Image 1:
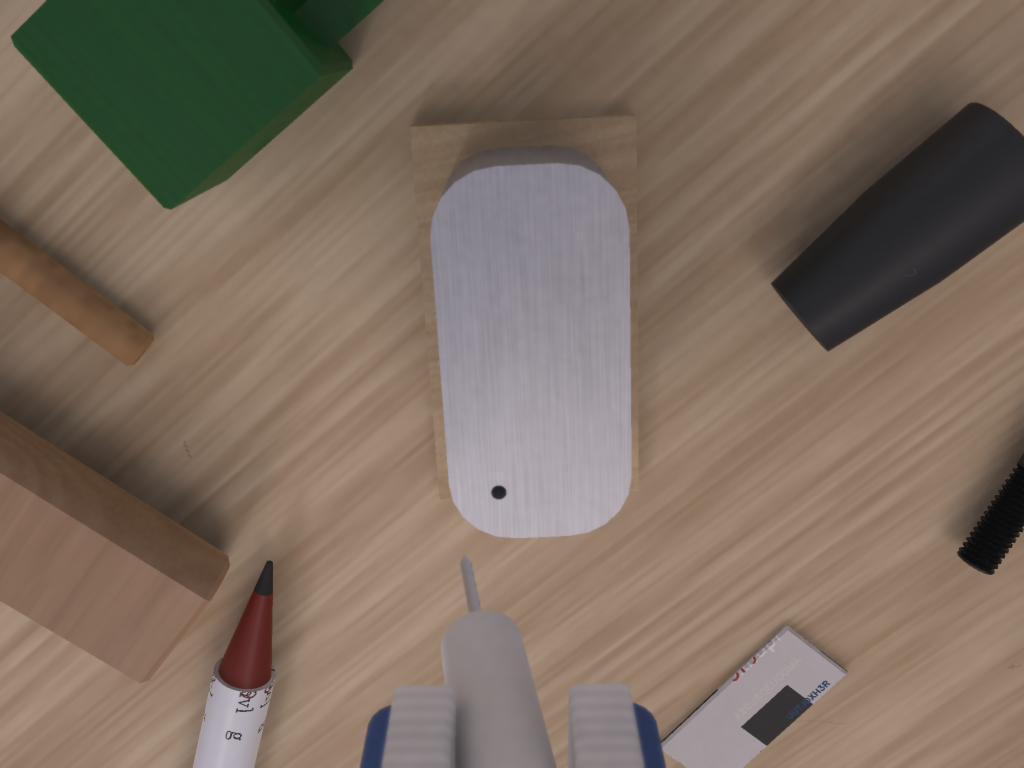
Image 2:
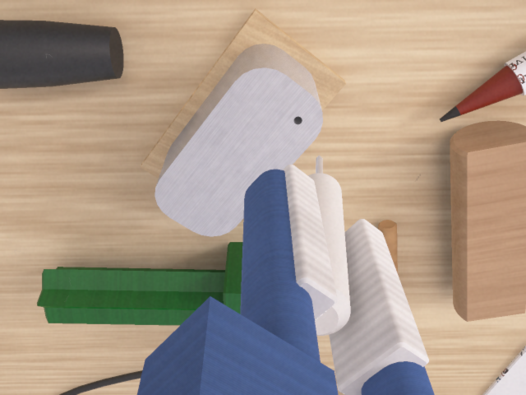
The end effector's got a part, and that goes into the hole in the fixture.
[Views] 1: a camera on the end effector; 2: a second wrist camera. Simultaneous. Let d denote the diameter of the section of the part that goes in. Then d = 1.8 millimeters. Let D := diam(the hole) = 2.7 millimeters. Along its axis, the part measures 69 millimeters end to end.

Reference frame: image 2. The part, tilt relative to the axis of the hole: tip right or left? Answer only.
right
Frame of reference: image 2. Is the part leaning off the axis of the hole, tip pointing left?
no
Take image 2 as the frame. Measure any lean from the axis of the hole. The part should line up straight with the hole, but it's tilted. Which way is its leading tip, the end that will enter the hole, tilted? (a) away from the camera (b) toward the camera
a
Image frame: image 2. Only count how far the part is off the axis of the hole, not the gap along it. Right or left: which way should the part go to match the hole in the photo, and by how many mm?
Left, 4 mm
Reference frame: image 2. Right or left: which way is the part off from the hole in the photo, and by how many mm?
Right, 4 mm
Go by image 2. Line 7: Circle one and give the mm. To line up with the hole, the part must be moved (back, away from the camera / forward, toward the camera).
Forward, toward the camera, 3 mm
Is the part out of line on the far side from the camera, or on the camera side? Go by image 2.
On the far side from the camera, 3 mm.
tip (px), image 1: (464, 555)
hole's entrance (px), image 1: (498, 492)
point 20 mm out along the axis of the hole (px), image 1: (497, 550)
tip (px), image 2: (319, 155)
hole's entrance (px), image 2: (298, 120)
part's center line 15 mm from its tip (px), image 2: (319, 178)
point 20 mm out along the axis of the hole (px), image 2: (302, 150)
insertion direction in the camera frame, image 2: [0.00, -0.53, 0.85]
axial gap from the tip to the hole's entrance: 19 mm
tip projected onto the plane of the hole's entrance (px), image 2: (313, 127)
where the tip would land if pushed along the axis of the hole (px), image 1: (468, 500)
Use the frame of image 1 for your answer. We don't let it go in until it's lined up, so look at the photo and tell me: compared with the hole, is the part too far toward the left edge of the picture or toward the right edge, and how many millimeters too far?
Toward the left edge, 5 mm
